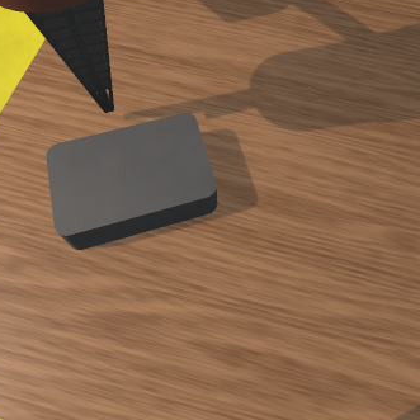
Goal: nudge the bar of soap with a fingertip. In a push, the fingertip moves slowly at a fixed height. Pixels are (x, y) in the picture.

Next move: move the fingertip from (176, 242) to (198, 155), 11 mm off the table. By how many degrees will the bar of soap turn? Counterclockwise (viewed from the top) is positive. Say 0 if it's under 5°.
35
